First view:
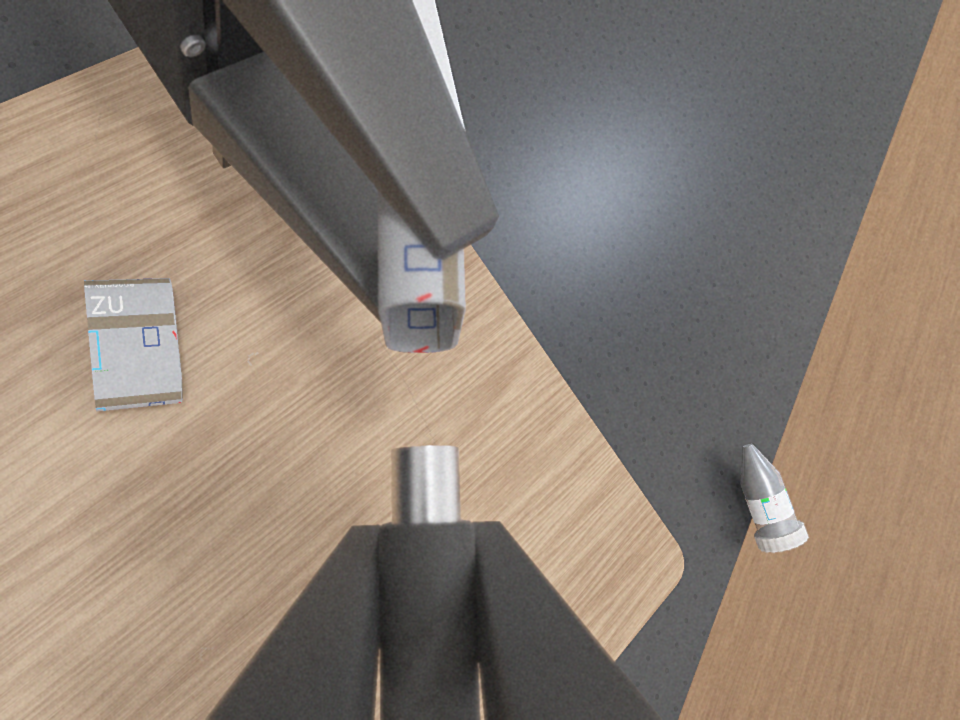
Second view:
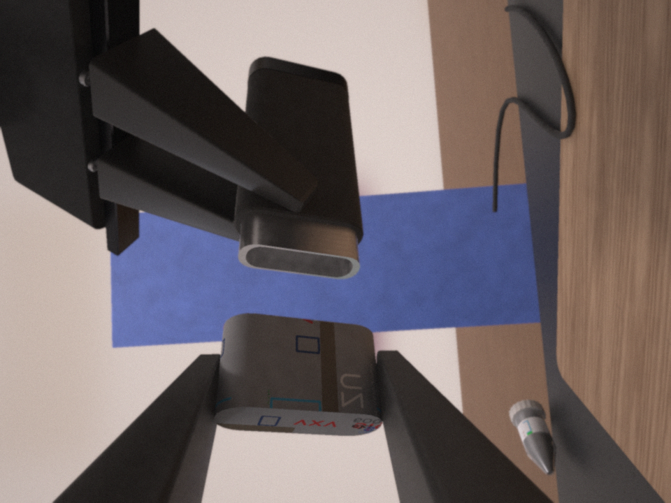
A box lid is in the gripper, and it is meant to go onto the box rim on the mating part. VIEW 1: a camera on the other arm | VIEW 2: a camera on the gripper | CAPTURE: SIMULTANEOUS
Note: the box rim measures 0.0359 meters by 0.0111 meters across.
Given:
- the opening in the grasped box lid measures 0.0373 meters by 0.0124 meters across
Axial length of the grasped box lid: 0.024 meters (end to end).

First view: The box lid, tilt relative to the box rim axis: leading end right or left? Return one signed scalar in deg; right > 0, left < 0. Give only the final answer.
0
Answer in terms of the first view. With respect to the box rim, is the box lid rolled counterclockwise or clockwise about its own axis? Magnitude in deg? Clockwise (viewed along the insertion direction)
0°
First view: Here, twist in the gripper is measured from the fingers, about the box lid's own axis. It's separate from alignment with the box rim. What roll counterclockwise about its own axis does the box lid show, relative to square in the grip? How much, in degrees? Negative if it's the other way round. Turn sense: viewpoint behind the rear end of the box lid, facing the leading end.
-13
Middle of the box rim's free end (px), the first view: x=424, y=455
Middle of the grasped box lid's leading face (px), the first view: x=422, y=330
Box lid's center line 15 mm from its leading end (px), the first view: x=420, y=255
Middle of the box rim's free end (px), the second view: x=300, y=262
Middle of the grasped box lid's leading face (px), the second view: x=300, y=332
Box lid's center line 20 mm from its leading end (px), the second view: x=300, y=406
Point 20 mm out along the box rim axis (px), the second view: x=300, y=322
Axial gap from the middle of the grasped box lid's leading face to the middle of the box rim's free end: 0.0233 m
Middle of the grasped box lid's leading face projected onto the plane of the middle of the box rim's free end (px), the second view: x=299, y=262
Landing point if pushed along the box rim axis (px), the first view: x=424, y=454
